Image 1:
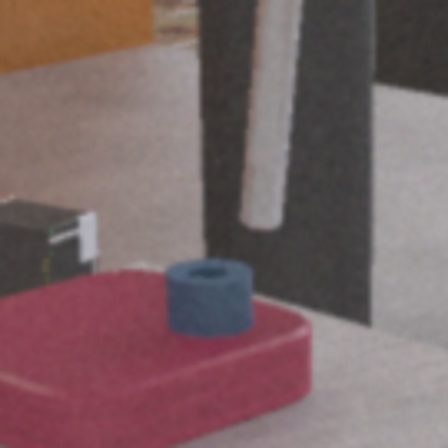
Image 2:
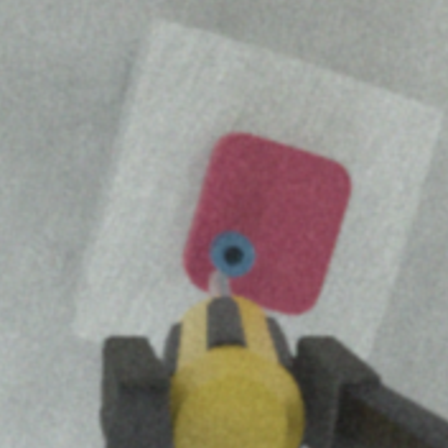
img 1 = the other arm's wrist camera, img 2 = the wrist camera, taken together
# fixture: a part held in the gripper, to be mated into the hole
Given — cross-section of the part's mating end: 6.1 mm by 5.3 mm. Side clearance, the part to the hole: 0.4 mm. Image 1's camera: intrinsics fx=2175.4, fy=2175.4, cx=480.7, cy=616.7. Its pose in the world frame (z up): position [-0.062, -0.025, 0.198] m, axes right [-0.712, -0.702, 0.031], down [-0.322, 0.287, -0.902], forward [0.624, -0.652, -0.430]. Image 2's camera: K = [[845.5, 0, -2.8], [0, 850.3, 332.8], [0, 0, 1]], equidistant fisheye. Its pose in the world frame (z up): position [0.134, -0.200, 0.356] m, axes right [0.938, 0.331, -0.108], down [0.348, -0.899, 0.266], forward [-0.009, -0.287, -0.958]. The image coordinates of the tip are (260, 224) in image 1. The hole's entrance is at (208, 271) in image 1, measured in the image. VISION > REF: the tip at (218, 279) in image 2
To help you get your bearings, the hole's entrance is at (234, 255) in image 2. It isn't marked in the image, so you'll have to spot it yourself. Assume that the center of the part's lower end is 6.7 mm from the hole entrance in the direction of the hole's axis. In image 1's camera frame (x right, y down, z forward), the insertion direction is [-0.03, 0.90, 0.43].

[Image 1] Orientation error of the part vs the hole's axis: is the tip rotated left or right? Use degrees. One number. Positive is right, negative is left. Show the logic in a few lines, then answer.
Tip at (260, 224)
30 mm back along its center line: (277, 29)
If it were straight, that would be at (258, 23)
The difference has a component of 19.2 px right
At about 6.89 px/mm, that's 19.2 / 6.89 = 2.8 mm
Its rear end leans asin(2.8 / 30) = 5° that way, so its tip points left
Answer: -5
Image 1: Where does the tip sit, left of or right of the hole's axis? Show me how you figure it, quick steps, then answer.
Tip at (260, 224), hole at (208, 271)
Gap along the axis ≈ 6.7 mm
Pushed straight in, it lands at (261, 267)
Its miss has a component of 52.7 px right
Scale that way ≈ 6.58 px/mm
Offset = 52.7 / 6.58 = 8.0 mm
Answer: Right
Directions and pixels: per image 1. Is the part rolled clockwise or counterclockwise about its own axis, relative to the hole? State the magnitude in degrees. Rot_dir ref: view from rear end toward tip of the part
Hard to tell from this view: somewhere between 6° counterclockwise and 37° counterclockwise. I'd look again from closer, or from another side.
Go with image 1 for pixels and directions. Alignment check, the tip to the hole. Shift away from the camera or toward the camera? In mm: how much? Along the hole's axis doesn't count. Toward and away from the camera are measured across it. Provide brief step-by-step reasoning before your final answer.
Image 1: tip at (260, 224), hole at (208, 271)
Image 2: tip at (218, 279), hole at (234, 255)
Let g be the gap along the axis, d the offset away from image 1's camera, and s the offset to the right in image 1
s ≈ 8.0 mm
In image 1 it looks 7.1 mm out along the axis: 0.96 g + 0.28 d = 7.1
In image 2 it looks 2.0 mm out along the axis: 0.24 g + 0.94 d - 0.24 s = 2.0
Solving: g = 6.7 mm, d = 2.5 mm
Answer: Toward, 2.5 mm
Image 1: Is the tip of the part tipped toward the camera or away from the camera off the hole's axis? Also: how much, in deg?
Away, 6°
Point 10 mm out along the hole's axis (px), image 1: (207, 206)
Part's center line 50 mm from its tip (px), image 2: (221, 314)
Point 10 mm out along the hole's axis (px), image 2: (239, 262)
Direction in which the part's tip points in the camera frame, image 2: [0.24, -0.23, 0.94]
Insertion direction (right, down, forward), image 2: [0.11, -0.27, 0.96]
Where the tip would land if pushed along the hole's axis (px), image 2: (215, 275)
